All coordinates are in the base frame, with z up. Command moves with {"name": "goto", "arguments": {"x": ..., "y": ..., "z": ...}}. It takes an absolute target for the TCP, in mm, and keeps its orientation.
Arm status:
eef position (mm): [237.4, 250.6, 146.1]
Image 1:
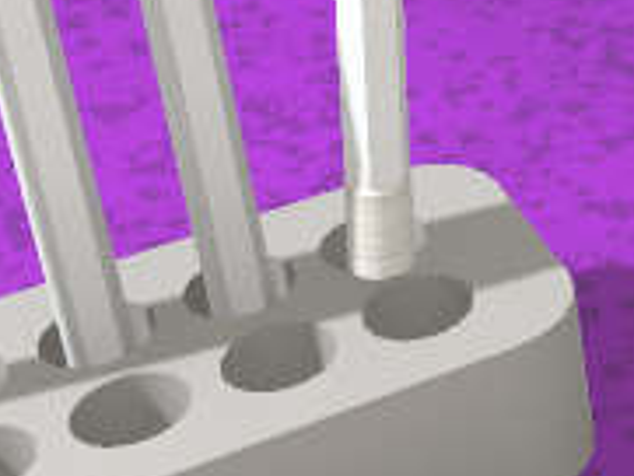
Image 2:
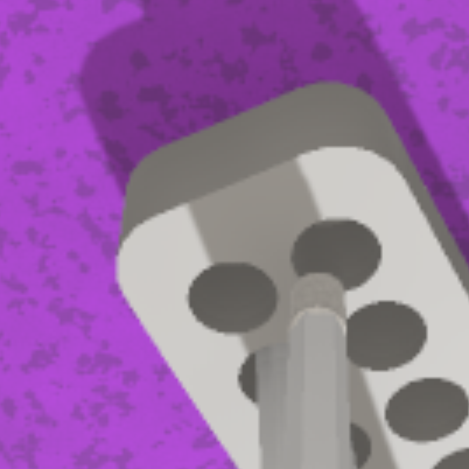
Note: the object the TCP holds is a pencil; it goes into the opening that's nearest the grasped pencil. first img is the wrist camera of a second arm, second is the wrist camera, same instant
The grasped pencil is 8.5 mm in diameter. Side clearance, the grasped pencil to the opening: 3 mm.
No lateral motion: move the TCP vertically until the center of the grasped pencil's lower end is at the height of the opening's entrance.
{"name": "goto", "arguments": {"x": 237.4, "y": 250.6, "z": 141.7}}
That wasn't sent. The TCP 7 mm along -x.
{"name": "goto", "arguments": {"x": 230.4, "y": 250.6, "z": 146.1}}
